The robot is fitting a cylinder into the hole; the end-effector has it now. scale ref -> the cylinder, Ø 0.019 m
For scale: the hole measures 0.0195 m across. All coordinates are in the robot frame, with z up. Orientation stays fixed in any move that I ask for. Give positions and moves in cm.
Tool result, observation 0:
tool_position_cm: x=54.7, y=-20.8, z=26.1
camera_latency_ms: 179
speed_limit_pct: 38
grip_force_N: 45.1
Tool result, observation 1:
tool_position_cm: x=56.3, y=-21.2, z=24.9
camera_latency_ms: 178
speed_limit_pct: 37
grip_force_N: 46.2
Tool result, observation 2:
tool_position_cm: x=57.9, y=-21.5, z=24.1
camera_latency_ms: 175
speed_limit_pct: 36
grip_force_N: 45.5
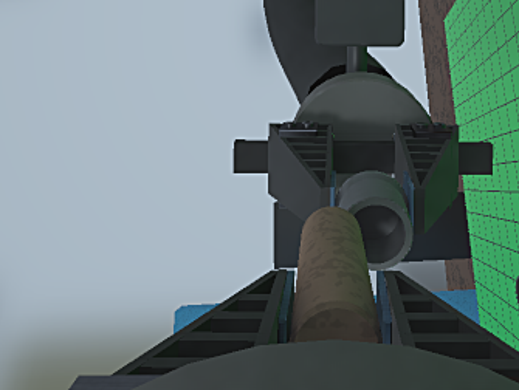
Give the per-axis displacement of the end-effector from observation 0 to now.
x=3.2, y=-0.7, z=-2.0
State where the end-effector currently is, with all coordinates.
x=57.9, y=-21.5, z=24.1
